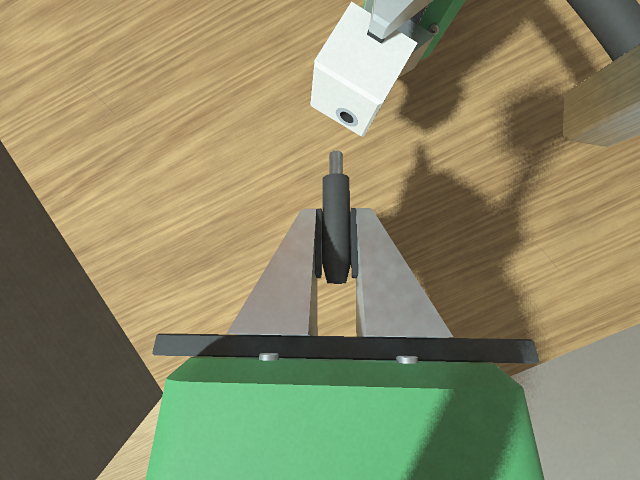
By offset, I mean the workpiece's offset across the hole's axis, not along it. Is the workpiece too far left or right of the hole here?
right
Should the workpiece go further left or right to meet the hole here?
left
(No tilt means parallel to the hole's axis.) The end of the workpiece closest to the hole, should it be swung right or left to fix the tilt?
It should be swung right.
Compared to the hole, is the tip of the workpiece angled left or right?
Left.
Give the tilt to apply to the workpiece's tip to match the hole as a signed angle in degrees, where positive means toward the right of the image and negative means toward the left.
+28°
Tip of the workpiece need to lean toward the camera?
Yes
